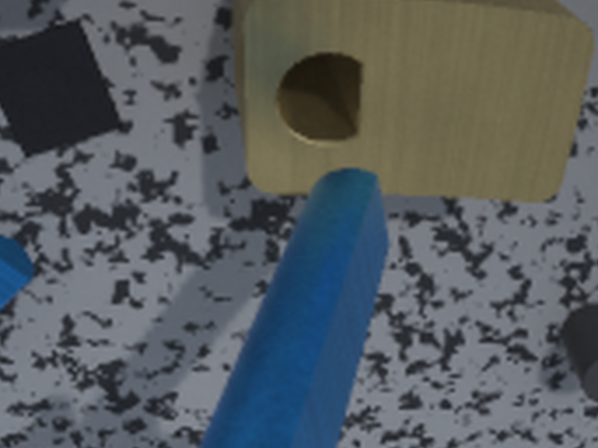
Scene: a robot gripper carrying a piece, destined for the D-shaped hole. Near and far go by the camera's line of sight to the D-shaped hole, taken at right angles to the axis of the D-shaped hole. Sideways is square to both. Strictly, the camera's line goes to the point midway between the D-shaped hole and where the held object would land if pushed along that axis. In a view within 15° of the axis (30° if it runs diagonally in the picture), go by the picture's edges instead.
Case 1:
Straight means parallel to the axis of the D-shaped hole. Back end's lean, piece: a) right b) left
b
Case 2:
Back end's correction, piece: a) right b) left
a
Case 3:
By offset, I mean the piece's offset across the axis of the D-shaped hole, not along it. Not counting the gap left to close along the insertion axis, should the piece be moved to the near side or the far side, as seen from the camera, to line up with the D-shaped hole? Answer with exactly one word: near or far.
near
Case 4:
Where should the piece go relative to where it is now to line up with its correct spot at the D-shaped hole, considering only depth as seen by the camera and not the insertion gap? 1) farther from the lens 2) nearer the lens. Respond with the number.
2
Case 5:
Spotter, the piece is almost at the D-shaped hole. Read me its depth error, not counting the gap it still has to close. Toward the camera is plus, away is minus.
-12 mm
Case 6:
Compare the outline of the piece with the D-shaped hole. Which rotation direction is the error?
Counterclockwise
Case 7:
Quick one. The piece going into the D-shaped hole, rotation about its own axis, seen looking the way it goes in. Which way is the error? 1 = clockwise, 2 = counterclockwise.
2
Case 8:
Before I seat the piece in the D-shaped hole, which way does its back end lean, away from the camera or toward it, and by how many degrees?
Toward the camera, by 8 degrees.
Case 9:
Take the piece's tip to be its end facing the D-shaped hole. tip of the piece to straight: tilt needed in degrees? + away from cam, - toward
-8°
